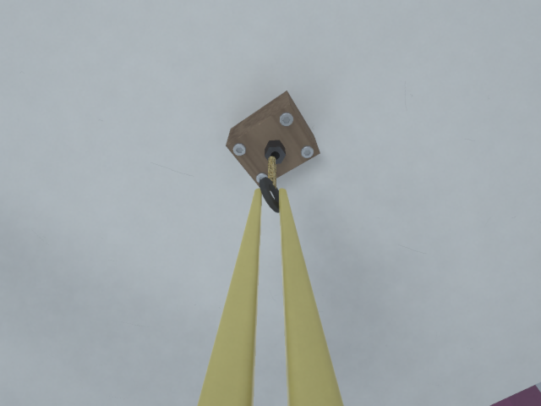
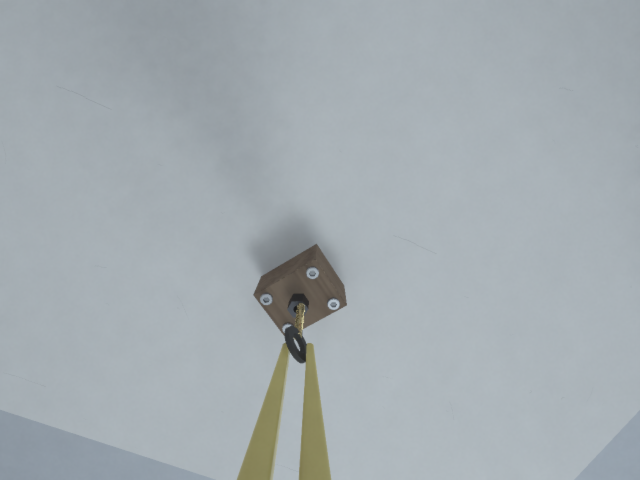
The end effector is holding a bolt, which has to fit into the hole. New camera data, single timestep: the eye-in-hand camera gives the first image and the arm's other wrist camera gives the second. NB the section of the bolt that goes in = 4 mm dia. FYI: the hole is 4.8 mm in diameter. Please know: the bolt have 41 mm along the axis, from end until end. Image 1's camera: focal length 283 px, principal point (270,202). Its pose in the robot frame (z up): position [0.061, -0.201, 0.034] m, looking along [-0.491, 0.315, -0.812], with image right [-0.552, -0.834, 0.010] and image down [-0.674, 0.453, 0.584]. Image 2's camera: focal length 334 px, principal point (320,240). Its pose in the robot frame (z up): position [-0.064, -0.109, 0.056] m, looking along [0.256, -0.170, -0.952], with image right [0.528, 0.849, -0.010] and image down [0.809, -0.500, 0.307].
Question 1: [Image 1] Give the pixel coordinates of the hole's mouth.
(275,155)
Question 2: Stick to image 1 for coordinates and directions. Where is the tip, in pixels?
(271,159)
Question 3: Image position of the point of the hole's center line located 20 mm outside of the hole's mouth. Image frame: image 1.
(276,175)
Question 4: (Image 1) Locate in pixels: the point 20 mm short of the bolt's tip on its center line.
(272,179)
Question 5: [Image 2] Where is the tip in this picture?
(301,306)
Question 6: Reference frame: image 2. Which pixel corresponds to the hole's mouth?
(297,309)
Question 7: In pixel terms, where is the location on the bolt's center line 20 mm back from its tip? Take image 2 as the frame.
(298,327)
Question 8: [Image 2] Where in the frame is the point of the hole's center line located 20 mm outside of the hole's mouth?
(294,330)
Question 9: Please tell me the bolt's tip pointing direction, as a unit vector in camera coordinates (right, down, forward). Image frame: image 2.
[0.00, -0.31, 0.95]
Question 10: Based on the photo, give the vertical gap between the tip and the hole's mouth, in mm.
0.2 mm
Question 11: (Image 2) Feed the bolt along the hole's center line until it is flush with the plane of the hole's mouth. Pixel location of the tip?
(301,306)
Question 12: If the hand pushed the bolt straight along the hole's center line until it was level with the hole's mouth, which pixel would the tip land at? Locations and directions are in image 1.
(271,159)
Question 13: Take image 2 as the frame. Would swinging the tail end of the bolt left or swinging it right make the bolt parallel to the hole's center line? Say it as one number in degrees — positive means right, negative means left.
-1
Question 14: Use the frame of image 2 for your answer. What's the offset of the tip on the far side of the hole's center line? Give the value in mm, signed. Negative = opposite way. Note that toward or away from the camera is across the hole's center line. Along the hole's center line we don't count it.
-2.2
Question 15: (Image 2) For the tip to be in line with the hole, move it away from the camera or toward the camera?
Away
